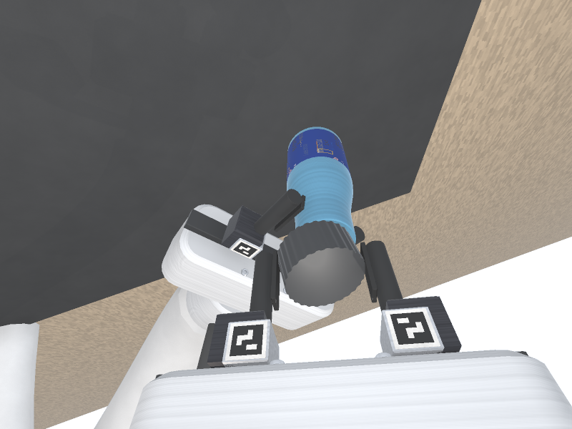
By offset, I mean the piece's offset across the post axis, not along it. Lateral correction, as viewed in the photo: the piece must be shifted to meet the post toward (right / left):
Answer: Right
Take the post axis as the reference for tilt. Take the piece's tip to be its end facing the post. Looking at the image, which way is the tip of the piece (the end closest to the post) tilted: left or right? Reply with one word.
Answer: left
